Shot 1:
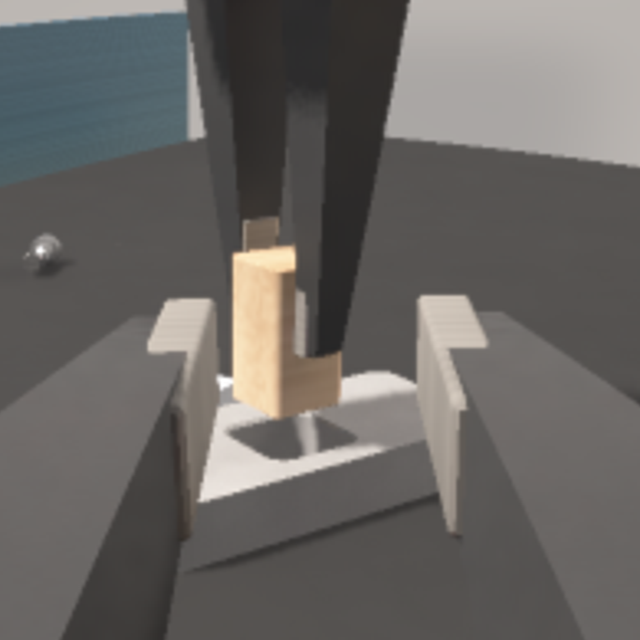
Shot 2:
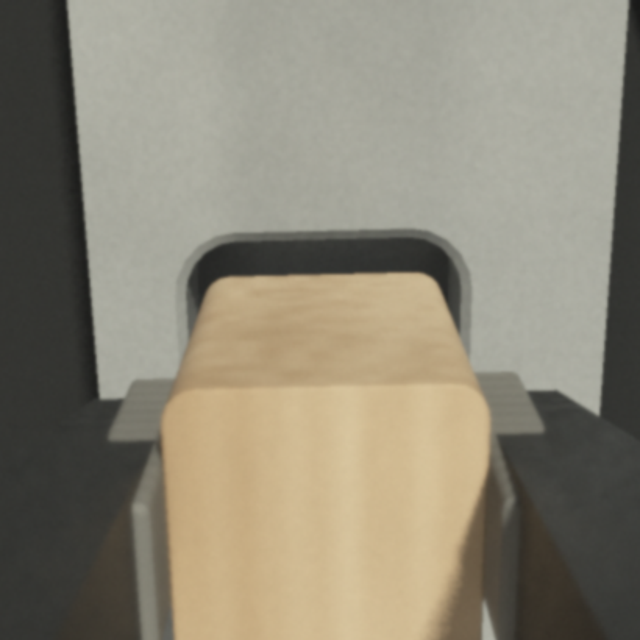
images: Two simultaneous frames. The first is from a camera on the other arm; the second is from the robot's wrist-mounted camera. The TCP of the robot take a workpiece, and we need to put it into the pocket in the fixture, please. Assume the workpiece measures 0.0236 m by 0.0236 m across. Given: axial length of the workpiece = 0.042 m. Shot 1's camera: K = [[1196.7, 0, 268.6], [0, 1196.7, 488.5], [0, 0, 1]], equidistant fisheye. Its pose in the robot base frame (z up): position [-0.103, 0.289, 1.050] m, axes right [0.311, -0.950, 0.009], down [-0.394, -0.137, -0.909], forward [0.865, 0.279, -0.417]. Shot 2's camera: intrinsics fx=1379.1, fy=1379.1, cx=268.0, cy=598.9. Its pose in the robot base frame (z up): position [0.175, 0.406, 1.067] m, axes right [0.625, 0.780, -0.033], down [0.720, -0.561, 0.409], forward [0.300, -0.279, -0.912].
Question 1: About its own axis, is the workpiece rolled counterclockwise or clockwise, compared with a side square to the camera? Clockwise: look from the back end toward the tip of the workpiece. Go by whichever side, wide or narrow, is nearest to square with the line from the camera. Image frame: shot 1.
Counterclockwise

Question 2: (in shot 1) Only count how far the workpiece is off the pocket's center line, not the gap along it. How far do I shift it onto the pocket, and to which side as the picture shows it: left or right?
1.3 mm to the right

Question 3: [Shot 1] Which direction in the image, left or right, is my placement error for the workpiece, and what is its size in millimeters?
Left, 1.3 mm

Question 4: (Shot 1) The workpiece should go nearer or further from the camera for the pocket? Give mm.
Further, 1.0 mm.

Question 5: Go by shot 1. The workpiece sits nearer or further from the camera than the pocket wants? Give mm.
Nearer, 1.0 mm.
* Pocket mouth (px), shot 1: [290, 434]
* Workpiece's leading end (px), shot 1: [286, 399]
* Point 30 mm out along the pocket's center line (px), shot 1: [292, 336]
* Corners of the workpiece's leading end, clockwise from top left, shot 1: [229, 395], [295, 380], [344, 403], [276, 420]
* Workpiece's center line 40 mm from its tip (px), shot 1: [288, 264]
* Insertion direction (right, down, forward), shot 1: [-0.01, 0.91, 0.42]
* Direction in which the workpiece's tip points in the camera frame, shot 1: [-0.01, 0.91, 0.42]
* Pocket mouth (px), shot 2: [324, 378]
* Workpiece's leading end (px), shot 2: [323, 391]
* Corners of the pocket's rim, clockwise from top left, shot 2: [182, 244], [463, 237], [456, 503], [196, 507]
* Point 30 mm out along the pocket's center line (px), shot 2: [325, 466]
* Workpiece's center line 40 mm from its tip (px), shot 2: [326, 533]
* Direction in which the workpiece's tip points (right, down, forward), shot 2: [0.03, -0.41, 0.91]
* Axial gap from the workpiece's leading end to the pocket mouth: 11.2 mm
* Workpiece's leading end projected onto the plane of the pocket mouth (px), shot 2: [323, 363]
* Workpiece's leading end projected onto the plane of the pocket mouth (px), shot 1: [285, 435]

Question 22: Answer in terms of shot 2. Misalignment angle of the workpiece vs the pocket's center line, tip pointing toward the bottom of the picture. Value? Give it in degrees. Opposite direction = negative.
0.2

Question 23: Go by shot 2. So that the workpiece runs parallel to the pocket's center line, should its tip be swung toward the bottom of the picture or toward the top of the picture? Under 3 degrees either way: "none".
none
